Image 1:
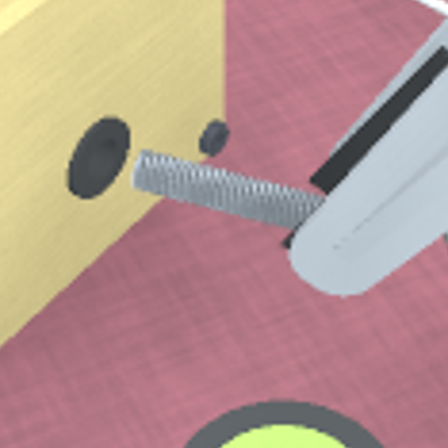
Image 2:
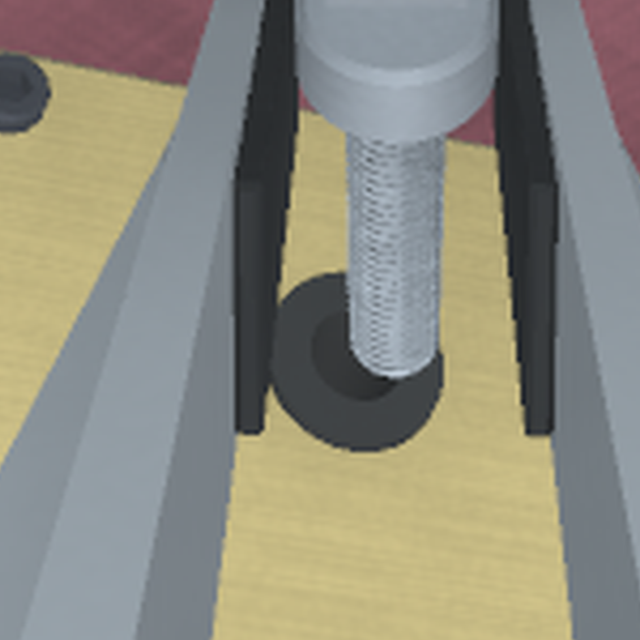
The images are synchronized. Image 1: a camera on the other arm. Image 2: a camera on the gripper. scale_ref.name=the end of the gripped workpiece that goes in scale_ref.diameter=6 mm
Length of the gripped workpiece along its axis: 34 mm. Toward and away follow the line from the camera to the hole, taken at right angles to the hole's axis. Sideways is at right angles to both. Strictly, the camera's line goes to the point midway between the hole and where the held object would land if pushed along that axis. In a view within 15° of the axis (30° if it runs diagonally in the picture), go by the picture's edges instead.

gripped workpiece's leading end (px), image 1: (139, 168)
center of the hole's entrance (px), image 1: (102, 160)
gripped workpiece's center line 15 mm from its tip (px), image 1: (241, 195)
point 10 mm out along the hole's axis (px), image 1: (157, 190)
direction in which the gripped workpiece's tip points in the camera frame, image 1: [-0.93, -0.27, 0.24]
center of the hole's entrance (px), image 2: (356, 355)
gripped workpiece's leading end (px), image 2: (394, 337)
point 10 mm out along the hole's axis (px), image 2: (402, 276)
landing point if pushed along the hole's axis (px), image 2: (361, 393)
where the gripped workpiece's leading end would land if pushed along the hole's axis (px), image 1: (99, 147)
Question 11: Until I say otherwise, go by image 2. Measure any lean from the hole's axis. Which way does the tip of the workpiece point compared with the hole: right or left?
Right
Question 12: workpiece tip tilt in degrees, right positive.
16
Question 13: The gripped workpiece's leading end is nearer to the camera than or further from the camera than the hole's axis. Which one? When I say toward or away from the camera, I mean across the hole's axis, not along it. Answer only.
nearer
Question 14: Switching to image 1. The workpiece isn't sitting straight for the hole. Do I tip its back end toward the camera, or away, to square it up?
Toward
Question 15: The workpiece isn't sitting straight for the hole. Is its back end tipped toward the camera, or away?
Away
